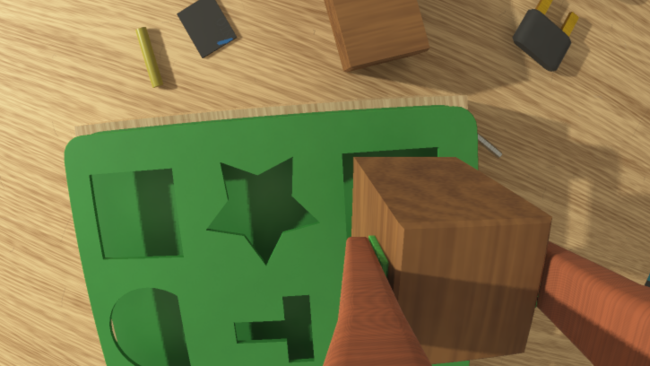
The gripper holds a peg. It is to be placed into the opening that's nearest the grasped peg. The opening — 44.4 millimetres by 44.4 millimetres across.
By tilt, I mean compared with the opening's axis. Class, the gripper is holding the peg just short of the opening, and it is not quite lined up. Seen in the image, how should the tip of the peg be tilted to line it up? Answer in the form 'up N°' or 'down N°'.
down 4°
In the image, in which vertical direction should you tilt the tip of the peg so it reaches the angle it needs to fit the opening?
Down
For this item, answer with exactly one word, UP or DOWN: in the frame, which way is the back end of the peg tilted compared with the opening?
DOWN
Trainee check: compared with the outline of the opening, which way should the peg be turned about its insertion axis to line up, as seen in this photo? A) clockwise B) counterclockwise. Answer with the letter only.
B
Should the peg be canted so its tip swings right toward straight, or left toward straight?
Right
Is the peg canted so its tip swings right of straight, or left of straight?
Left
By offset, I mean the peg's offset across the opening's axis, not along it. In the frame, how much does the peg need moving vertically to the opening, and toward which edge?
1.5 mm, toward the bottom edge
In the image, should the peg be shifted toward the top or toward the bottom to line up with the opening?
Toward the bottom
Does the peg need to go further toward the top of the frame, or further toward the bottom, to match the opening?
Further toward the bottom
